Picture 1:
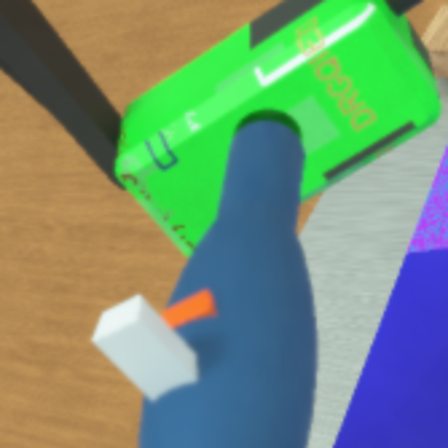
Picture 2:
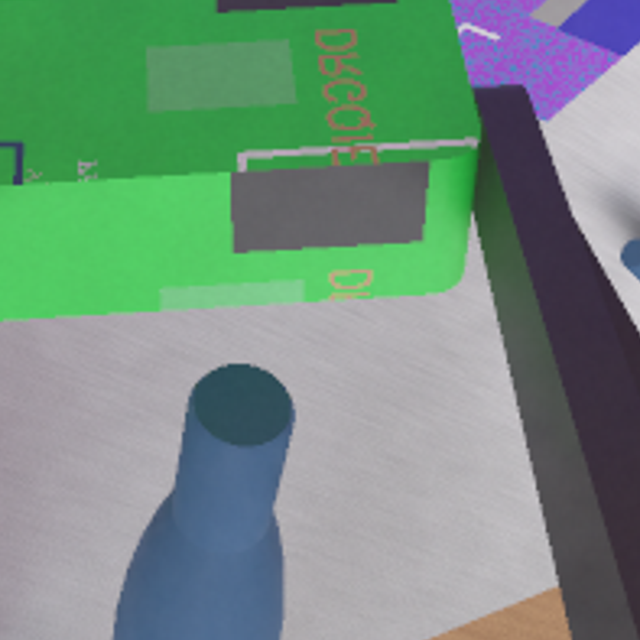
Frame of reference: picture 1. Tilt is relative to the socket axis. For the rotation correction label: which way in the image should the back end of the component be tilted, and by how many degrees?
Right, 6.0°

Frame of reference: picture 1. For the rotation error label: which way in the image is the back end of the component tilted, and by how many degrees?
Left, 6.0°

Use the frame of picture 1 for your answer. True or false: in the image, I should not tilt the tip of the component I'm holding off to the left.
False

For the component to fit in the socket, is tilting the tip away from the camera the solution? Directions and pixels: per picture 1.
Yes

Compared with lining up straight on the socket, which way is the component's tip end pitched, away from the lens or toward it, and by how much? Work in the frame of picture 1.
Toward the lens, 4.8°

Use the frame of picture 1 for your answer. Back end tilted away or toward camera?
away

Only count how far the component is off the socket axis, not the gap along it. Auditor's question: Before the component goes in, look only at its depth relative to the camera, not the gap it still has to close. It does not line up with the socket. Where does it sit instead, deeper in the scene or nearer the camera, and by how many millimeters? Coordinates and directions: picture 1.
Nearer the camera, 8.0 mm

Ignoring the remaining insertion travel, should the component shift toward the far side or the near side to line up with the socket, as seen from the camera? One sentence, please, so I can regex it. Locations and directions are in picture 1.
It should shift toward the far side.
